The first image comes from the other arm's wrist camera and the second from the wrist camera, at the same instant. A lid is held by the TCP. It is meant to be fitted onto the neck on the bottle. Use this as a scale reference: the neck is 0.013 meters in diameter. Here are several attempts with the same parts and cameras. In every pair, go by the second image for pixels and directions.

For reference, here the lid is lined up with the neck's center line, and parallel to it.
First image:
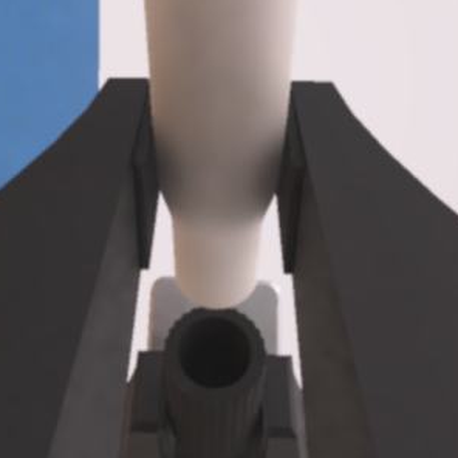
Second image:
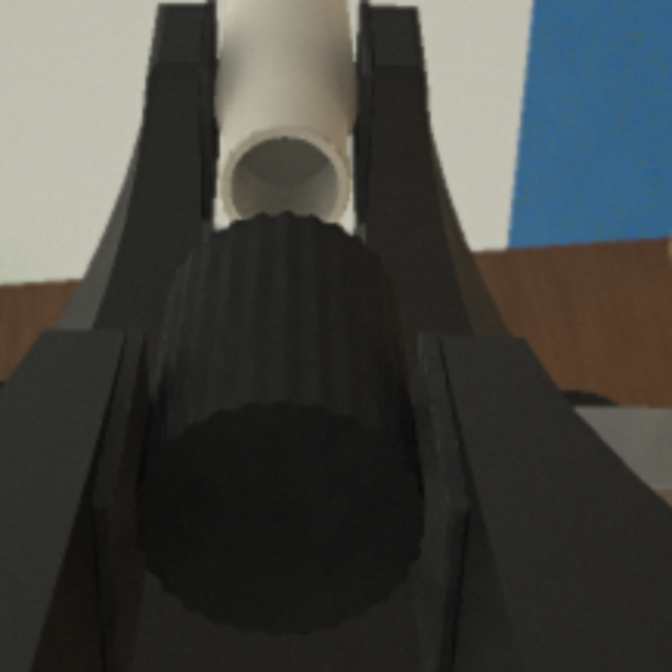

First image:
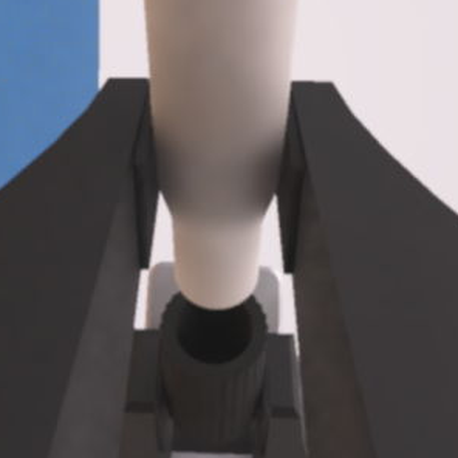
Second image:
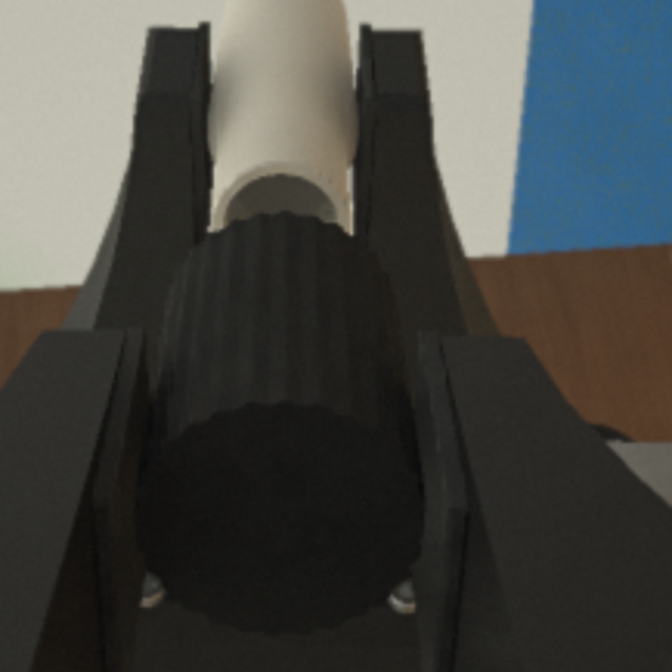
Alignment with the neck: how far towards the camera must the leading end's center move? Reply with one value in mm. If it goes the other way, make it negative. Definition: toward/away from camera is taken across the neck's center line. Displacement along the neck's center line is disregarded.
0
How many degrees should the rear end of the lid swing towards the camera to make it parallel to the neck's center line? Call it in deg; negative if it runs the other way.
0
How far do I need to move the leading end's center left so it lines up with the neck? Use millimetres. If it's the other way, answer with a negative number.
0
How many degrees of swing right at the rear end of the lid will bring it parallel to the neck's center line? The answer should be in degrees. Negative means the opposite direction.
0
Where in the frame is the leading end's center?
(281, 317)
